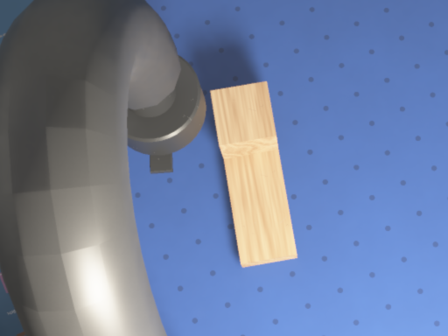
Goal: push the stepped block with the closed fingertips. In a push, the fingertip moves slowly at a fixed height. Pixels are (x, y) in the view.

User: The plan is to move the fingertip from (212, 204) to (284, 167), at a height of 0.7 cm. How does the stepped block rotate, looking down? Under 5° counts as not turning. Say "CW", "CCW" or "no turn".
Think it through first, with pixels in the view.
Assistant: In the view, it goes mostly right.
The center of mass is at (251, 155). Projected to the push's height, it's at (252, 159).
The push's line passes below the center of mass.
Pushing right, below the center of mass, turns it counterclockwise.
Answer: CCW
